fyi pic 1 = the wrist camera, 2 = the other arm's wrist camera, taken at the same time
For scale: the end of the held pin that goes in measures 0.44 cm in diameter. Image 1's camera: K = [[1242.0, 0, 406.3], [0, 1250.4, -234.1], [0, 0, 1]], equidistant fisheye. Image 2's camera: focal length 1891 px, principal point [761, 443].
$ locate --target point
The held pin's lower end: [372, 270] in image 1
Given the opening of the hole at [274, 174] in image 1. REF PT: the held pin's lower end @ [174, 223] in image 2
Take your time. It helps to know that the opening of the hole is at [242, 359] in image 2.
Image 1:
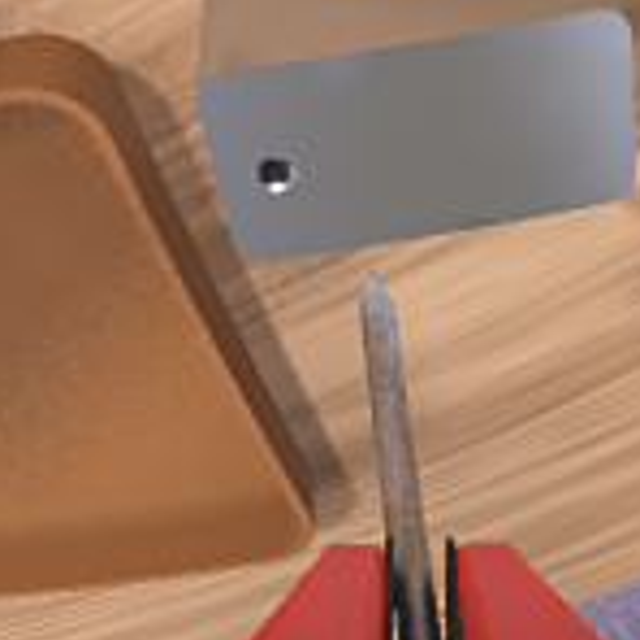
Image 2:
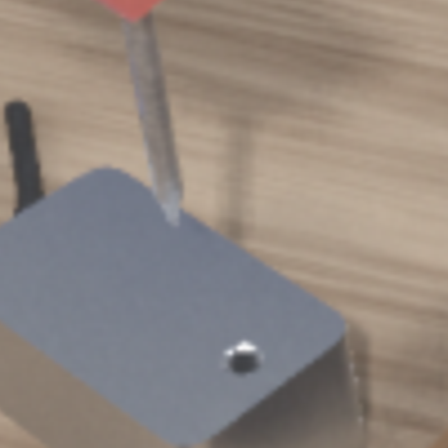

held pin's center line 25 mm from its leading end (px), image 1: [391, 425]
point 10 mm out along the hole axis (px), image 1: [276, 220]
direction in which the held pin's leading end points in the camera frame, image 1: [-0.11, -0.41, 0.90]
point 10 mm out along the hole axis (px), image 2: [232, 315]
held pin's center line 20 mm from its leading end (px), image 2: [155, 119]
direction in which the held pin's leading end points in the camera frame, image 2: [-0.09, 0.67, 0.74]
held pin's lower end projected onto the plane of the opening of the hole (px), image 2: [198, 317]
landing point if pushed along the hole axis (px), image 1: [360, 171]

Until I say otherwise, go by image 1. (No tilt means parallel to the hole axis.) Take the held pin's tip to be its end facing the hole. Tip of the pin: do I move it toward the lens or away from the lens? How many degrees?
Away from the lens, 3.3°

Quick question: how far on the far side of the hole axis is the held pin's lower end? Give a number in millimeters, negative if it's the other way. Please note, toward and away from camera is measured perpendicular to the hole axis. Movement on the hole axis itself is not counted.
1
